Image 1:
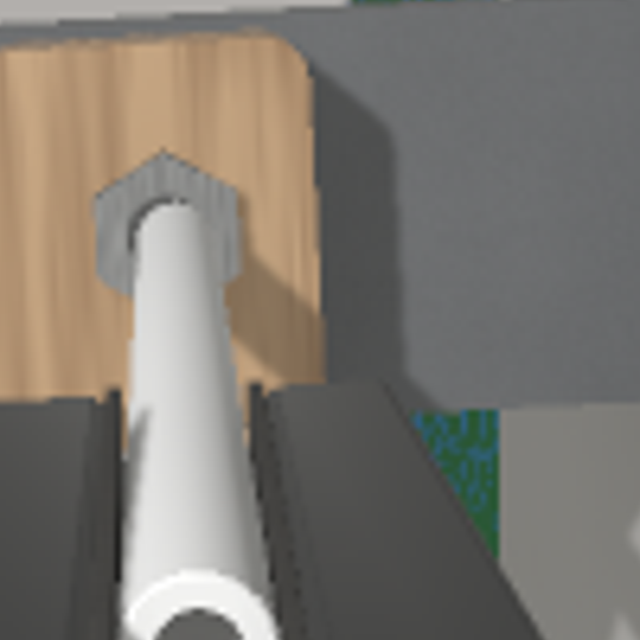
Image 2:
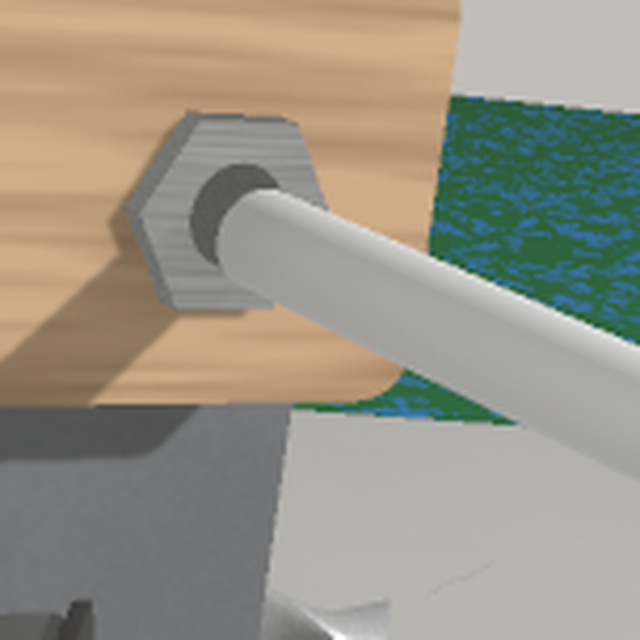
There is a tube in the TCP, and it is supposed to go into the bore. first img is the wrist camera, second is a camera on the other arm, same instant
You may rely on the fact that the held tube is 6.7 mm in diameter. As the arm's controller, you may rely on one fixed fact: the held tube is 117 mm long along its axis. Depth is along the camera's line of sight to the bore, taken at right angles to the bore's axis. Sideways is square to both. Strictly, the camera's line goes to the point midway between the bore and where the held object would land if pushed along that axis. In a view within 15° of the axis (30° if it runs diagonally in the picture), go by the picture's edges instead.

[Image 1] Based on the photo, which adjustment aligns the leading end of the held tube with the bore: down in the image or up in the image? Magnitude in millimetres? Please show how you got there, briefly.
Tip at [176, 240], bore at [167, 236]
Gap along the axis ≈ 3.3 mm
Pushed straight in, it lands at [175, 235]
Its miss has a component of 0.4 px up in the image
Scale that way ≈ 11.08 px/mm
Offset = 0.4 / 11.08 = 0.0 mm
=> 0.0 mm
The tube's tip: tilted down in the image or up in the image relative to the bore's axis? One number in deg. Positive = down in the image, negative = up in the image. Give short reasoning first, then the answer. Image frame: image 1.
Tip at [176, 240]
50 mm back along its center line: [181, 347]
If it were straight, that would be at [181, 338]
The difference has a component of 9.1 px down in the image
At about 14.58 px/mm, that's 9.1 / 14.58 = 0.6 mm
Its back end leans asin(0.6 / 50) = 1° that way, so its tip points up in the image
=> -1
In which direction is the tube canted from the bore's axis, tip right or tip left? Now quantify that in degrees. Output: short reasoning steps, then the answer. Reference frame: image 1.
Tip at [176, 240]
50 mm back along its center line: [181, 347]
If it were straight, that would be at [181, 338]
The difference has a component of 0.3 px right
At about 14.75 px/mm, that's 0.3 / 14.75 = 0.0 mm
Its back end leans asin(0.0 / 50) = 0° that way
=> 0 degrees
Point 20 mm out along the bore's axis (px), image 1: [168, 268]
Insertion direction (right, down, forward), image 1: [0.01, -0.09, 1.00]
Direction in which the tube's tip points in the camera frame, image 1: [0.01, -0.10, 1.00]
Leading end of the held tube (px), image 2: [261, 239]
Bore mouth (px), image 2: [237, 216]
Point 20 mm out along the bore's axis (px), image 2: [402, 290]
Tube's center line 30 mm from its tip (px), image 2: [521, 359]
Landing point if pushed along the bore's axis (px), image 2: [236, 227]
